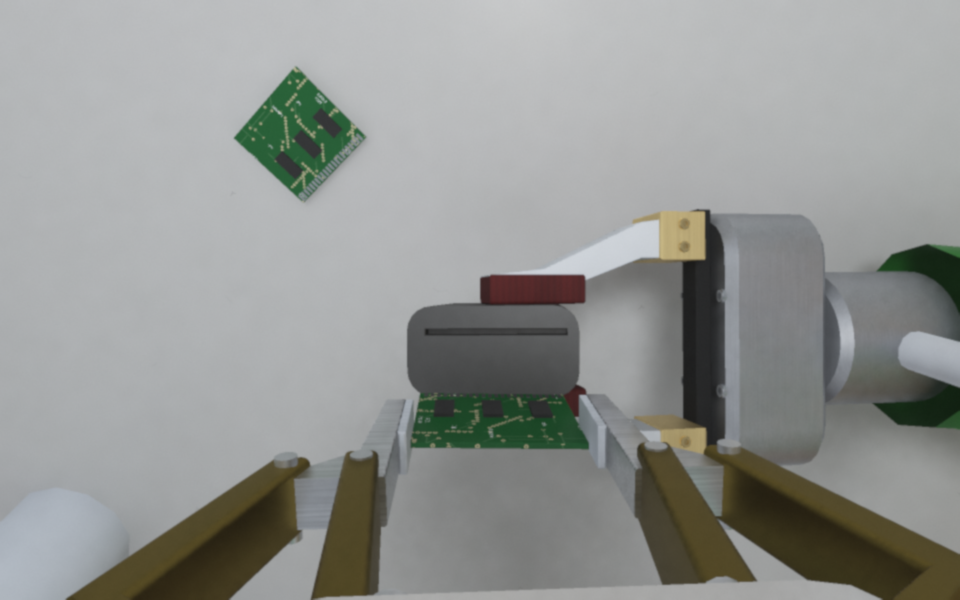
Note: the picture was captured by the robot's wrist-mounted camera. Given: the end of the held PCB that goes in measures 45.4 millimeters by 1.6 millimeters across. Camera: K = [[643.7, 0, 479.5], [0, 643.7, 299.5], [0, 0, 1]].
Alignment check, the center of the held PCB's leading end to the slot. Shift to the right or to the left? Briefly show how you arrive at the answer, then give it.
Leading end at (491, 396), slot at (495, 331)
Gap along the axis ≈ 3.2 mm
Pushed straight in, it lands at (492, 394)
Its miss has a component of 3.0 px to the left
Scale that way ≈ 3.09 px/mm
Offset = 3.0 / 3.09 = 1.0 mm
Answer: right
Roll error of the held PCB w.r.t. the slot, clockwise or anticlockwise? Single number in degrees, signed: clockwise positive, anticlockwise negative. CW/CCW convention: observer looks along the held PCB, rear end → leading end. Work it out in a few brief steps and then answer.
Across its leading end, its midline runs from (421, 395) to (561, 396)
Matched to the slot, that would run from (421, 397) to (561, 394)
So it's rolled about 2° clockwise
Answer: +2
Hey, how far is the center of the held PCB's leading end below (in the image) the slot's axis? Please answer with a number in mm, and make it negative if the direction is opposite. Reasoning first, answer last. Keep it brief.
Leading end at (491, 396), slot at (495, 331)
Gap along the axis ≈ 3.2 mm
Pushed straight in, it lands at (492, 394)
Its miss has a component of 62.6 px toward the bottom of the picture
Scale that way ≈ 3.09 px/mm
Offset = 62.6 / 3.09 = 20.3 mm
Answer: +20.3
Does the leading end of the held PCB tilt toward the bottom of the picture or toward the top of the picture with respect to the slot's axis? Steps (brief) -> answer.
Leading end at (491, 396)
30 mm back along its center line: (497, 428)
If it were straight, that would be at (483, 413)
The difference has a component of 15.3 px toward the bottom of the picture
At about 3.67 px/mm, that's 15.3 / 3.67 = 4.2 mm
Its rear end leans asin(4.2 / 30) = 8° that way, so its leading end points toward the top of the picture
Answer: up
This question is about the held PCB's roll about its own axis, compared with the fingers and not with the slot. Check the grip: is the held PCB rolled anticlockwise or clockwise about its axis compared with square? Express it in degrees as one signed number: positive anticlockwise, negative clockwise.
-2
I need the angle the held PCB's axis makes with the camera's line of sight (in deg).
17 deg
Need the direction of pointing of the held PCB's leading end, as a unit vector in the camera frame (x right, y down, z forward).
[-0.03, -0.15, 0.99]
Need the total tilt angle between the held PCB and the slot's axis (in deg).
11 deg
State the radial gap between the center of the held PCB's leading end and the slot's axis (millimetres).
20.3 mm
